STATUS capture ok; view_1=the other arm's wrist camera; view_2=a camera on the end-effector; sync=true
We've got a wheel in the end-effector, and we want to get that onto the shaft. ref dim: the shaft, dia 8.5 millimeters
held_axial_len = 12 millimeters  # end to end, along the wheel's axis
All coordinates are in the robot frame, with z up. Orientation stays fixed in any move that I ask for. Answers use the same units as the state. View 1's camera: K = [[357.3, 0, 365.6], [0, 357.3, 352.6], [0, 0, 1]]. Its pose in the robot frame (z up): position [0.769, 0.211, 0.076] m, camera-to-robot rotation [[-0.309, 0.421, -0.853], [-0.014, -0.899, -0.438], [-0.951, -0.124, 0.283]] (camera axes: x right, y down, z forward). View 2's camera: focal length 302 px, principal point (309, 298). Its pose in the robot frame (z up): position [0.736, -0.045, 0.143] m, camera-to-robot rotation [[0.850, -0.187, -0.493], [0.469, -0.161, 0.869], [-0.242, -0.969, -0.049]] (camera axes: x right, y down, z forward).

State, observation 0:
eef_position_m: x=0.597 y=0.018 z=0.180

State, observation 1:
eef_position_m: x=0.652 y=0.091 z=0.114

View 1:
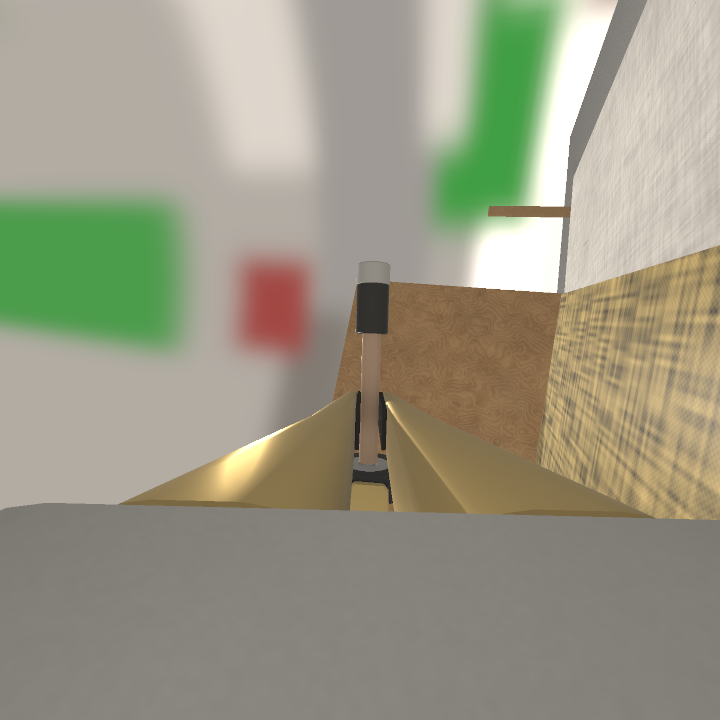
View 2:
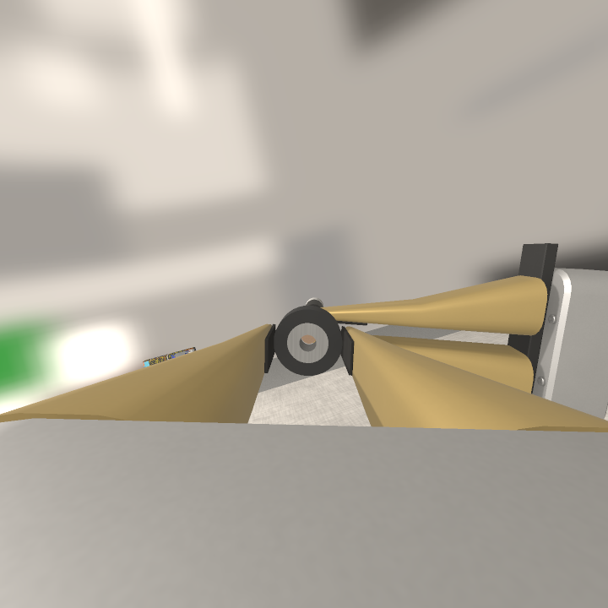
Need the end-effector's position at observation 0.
x=0.597 y=0.018 z=0.180
